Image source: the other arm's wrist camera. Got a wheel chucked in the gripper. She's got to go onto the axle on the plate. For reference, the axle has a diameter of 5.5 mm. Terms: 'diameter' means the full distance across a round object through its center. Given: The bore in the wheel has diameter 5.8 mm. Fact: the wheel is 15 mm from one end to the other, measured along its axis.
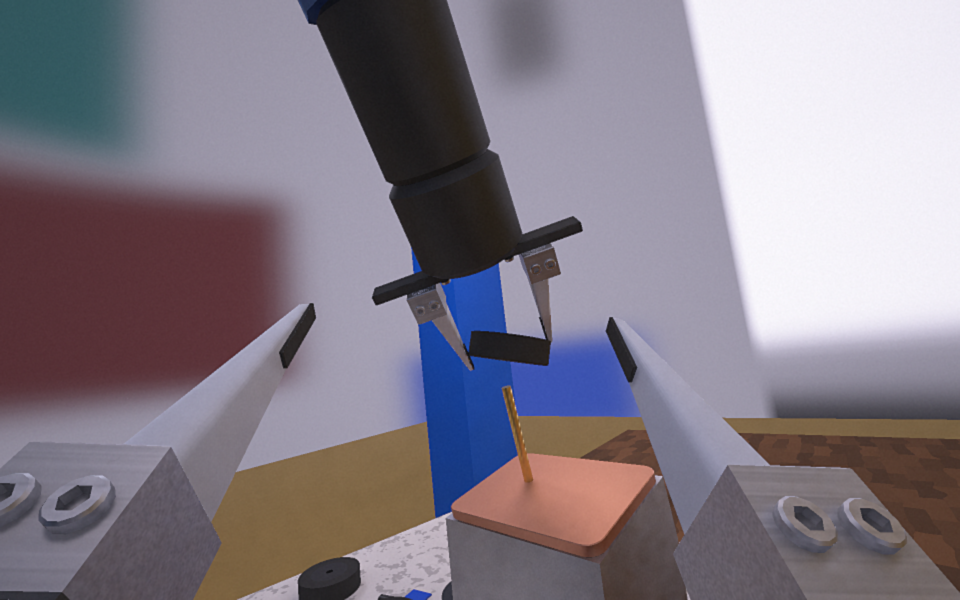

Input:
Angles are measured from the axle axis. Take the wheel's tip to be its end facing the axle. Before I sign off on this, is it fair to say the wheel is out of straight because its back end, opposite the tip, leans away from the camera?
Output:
Yes
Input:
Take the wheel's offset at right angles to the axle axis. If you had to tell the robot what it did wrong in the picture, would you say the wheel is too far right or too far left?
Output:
I'd say it's too far right.
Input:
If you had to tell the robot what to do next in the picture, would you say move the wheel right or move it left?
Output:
I'd say move it left.
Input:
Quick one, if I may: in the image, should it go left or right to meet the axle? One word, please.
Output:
left
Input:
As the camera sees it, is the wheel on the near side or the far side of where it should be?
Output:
the far side
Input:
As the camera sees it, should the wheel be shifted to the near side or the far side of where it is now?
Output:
the near side
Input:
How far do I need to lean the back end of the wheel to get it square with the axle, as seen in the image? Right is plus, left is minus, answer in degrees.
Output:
-20.8°
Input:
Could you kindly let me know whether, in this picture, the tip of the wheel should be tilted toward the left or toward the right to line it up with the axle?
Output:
The tip should be tilted toward the right.
